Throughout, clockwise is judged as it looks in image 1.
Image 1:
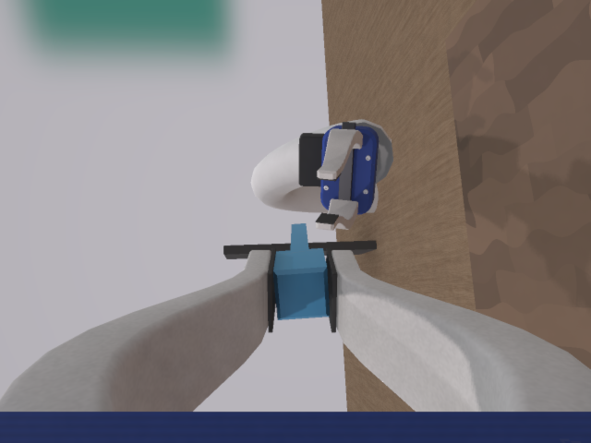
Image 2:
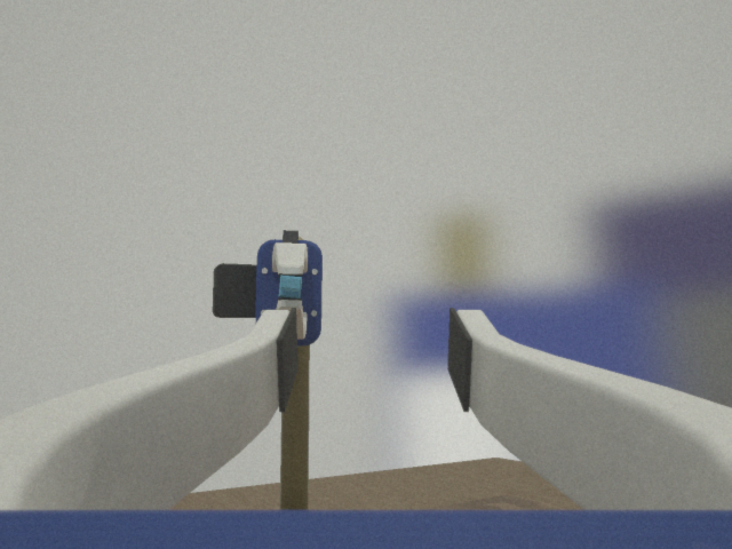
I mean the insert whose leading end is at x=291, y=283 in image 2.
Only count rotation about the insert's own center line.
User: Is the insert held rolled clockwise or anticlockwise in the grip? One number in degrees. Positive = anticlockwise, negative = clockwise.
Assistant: 4.3
